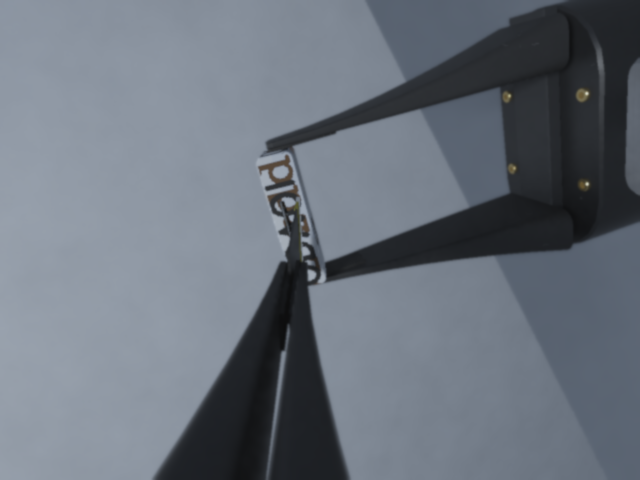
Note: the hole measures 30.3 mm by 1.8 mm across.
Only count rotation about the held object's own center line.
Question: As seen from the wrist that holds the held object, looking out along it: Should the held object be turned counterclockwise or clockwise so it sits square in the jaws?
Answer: Clockwise

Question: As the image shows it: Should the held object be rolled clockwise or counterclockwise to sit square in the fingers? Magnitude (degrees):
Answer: Clockwise, 2°

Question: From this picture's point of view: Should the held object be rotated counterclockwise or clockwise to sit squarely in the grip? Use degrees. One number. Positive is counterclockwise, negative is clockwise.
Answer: -2
